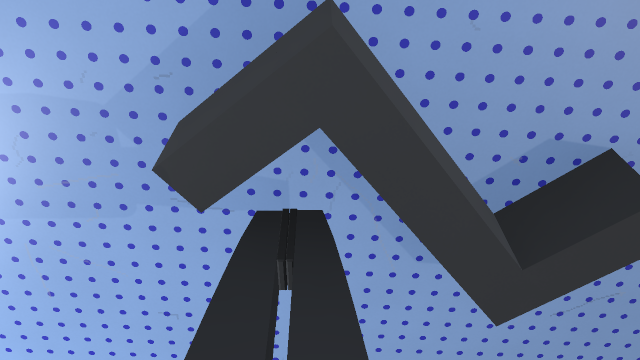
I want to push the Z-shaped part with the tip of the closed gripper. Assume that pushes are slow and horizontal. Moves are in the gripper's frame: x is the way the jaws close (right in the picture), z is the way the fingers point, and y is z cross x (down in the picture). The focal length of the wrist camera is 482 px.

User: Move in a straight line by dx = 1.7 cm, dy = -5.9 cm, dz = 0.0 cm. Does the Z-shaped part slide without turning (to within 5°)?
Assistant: No

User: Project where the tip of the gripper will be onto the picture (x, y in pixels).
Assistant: (352, 24)

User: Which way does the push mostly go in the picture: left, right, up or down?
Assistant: up
